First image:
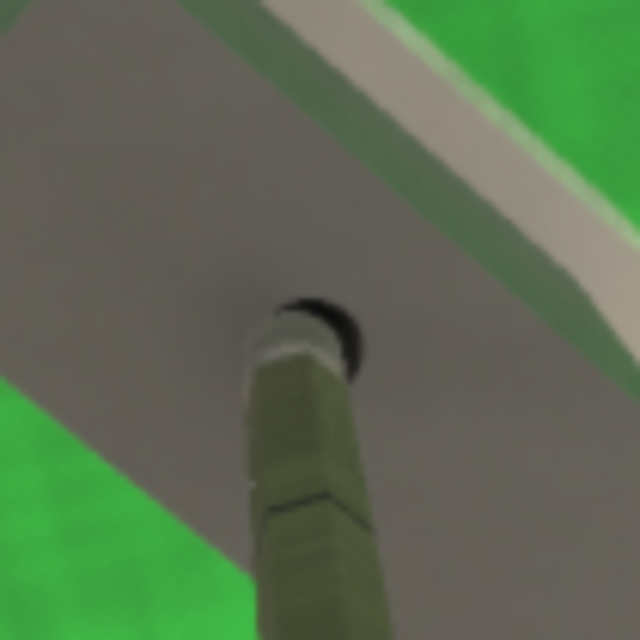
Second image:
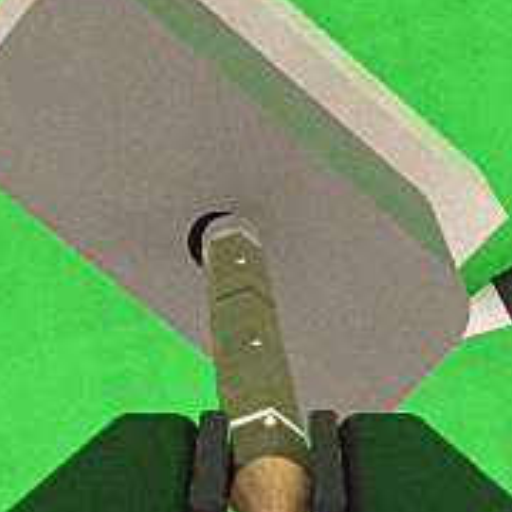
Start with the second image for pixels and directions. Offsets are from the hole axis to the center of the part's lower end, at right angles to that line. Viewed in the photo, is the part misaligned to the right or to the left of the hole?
Right
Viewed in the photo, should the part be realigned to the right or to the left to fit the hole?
Left
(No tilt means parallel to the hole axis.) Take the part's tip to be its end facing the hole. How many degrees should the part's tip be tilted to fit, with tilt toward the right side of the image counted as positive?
4°
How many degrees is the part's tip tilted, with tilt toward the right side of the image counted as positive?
-4°
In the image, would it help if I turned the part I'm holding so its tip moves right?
Yes
